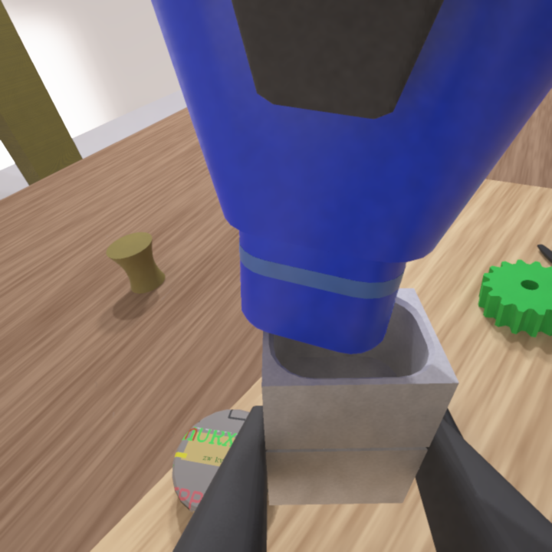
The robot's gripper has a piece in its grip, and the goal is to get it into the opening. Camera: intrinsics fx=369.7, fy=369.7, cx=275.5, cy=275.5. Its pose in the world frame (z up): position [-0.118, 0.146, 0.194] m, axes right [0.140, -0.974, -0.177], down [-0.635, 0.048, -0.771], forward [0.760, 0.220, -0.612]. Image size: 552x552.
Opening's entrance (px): (348, 330)
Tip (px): (314, 309)
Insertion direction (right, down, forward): [0.02, 0.79, 0.61]
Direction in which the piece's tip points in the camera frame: [-0.04, 0.81, 0.59]
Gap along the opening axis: 2 mm
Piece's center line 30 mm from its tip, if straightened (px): (323, 181)
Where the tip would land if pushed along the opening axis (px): (314, 316)
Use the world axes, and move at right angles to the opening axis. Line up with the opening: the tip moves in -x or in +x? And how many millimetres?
-x, 4 mm
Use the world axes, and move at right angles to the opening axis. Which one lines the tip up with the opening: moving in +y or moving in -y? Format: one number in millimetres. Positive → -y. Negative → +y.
7
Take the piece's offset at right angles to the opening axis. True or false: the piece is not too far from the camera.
False
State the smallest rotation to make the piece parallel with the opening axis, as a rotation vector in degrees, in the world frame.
[-3, -2, 0]
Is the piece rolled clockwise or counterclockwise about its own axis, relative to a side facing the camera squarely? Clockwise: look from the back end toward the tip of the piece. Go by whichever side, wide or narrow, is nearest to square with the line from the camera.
Clockwise
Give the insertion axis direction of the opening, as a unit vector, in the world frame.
[-0.03, 0.16, -0.99]
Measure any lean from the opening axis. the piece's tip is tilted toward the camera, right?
yes
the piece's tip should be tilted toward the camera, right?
no
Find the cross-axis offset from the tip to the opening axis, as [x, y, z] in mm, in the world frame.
[-3.5, -7.4, -1.1]
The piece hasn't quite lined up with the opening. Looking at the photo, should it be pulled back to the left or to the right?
It should be pulled back to the right.
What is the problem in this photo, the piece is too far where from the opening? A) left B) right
A
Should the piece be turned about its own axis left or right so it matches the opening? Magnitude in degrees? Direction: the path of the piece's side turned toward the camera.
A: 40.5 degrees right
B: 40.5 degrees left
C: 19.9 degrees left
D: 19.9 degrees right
D
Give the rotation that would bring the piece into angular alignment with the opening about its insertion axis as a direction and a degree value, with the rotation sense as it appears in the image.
anticlockwise 19.9 deg
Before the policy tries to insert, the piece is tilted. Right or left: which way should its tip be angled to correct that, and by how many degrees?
Right, 2.6 degrees
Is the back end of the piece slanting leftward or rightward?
It slants rightward.
